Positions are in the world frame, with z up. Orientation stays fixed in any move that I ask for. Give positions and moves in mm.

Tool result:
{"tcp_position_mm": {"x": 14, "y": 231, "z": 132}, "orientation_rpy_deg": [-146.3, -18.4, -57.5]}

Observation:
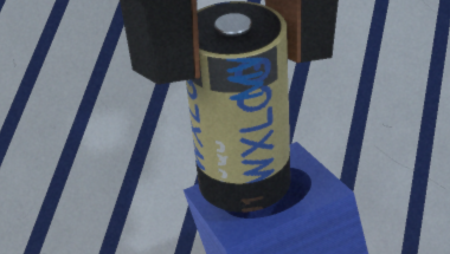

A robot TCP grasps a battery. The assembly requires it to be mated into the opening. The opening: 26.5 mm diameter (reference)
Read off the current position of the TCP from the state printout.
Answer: {"x": 14, "y": 231, "z": 132}
